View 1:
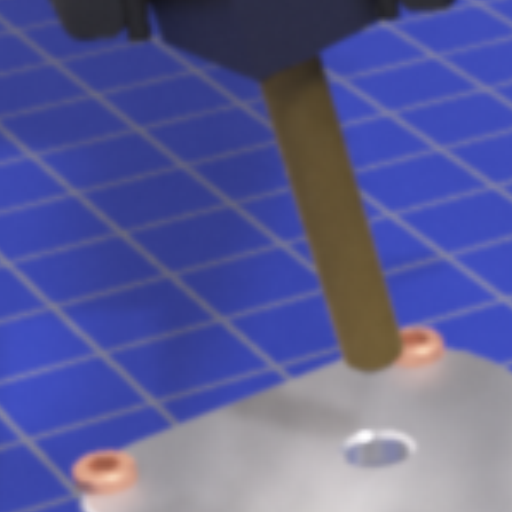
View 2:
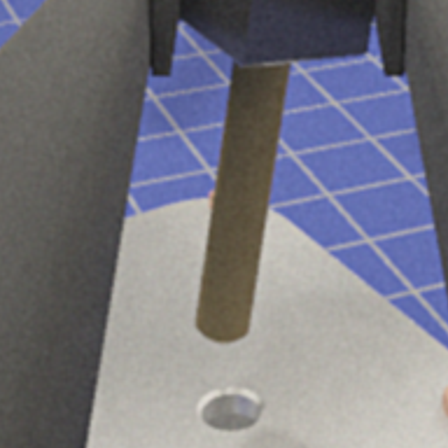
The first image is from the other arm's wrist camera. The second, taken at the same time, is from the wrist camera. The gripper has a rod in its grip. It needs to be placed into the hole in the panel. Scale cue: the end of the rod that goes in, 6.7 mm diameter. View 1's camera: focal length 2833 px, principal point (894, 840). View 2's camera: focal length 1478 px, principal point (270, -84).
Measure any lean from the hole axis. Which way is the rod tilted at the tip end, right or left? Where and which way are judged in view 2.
Left
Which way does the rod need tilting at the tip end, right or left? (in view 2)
Right
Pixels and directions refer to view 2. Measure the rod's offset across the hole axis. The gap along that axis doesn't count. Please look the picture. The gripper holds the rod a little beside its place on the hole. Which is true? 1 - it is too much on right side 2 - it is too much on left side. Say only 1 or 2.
2
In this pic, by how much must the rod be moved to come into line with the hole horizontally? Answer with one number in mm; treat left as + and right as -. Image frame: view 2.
-1 mm
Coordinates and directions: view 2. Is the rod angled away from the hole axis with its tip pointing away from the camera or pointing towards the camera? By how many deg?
Towards, 3 degrees
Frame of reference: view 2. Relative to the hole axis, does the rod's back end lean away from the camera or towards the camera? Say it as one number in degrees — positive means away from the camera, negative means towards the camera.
+3
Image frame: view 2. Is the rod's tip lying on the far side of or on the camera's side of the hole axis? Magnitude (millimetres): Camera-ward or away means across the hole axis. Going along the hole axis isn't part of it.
0 mm
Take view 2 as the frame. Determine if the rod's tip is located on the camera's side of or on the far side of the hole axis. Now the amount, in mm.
0 mm
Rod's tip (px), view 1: (376, 360)
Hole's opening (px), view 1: (376, 449)
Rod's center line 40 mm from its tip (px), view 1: (273, 14)
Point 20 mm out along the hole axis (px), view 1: (355, 281)
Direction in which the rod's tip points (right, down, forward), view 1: [0.13, 0.74, 0.66]
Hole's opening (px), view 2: (231, 408)
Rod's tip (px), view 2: (221, 333)
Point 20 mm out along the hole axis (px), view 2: (229, 266)
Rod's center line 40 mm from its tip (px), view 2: (268, 20)
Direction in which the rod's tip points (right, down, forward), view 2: [-0.14, 0.95, 0.27]
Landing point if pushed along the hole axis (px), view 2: (221, 407)
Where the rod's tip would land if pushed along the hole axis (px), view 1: (387, 448)
